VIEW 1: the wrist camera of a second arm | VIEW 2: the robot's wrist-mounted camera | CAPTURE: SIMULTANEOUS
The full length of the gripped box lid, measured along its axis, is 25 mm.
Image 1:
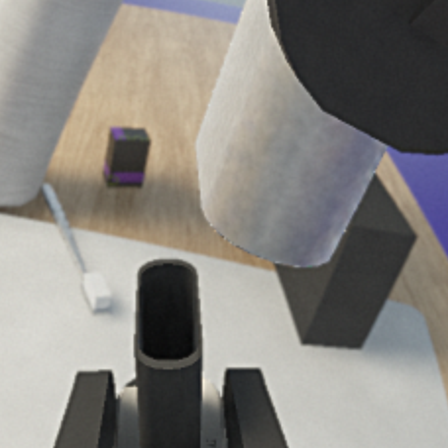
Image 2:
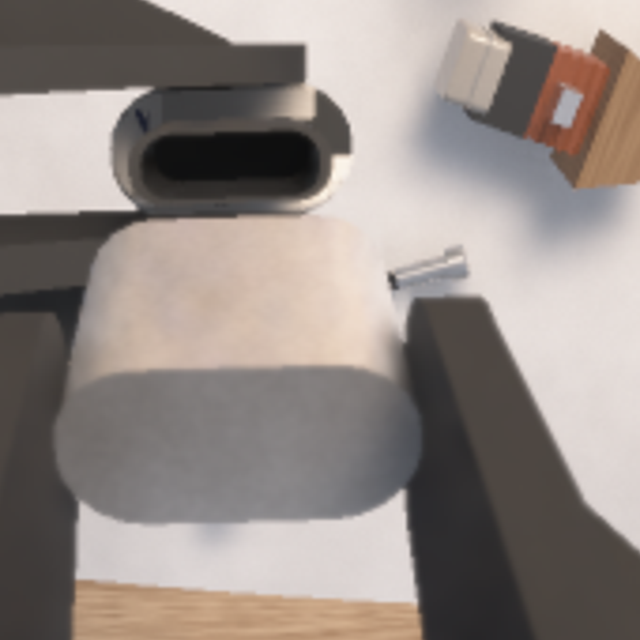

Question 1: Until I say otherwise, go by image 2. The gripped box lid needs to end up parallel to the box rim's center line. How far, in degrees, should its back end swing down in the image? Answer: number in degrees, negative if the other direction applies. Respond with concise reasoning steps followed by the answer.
Leading end at (237, 284)
20 mm back along its center line: (237, 412)
If it were straight, that would be at (238, 333)
The difference has a component of 81.8 px down in the image
At about 13.88 px/mm, that's 81.8 / 13.88 = 5.9 mm
Its back end leans asin(5.9 / 20) = 17° that way, so its leading end points up in the image
Answer: -17

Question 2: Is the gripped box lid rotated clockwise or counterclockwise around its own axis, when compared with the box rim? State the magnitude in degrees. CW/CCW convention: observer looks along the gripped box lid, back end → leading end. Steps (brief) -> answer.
Across its leading end, its midline runs from (91, 289) to (384, 280)
Matched to the box rim, that would run from (91, 289) to (384, 280)
So it's rolled about 0°
Answer: 0°

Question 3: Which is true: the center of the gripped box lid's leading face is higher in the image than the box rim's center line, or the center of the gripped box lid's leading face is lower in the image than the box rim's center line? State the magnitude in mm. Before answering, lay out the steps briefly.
Leading end at (237, 284), box rim at (230, 165)
Gap along the axis ≈ 14.1 mm
Pushed straight on, it lands at (237, 260)
Its miss has a component of 94.9 px down in the image
Scale that way ≈ 10.44 px/mm
Offset = 94.9 / 10.44 = 9.1 mm
Answer: Lower, 9.1 mm

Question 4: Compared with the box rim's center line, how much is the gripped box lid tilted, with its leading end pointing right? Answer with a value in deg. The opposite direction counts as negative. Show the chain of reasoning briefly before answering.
Leading end at (237, 284)
20 mm back along its center line: (237, 412)
If it were straight, that would be at (238, 333)
The difference has a component of 0.7 px left
At about 14.31 px/mm, that's 0.7 / 14.31 = 0.0 mm
Its back end leans asin(0.0 / 20) = 0° that way
Answer: 0
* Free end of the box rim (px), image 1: (167, 307)
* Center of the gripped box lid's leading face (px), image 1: (258, 192)
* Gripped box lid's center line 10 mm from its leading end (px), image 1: (296, 102)
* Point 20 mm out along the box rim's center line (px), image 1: (165, 138)
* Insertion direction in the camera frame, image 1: [0.01, 0.74, 0.67]
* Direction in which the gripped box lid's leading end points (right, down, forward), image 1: [-0.28, 0.70, 0.65]
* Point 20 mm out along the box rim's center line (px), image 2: (229, 184)
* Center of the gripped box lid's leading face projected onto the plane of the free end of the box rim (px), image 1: (250, 304)
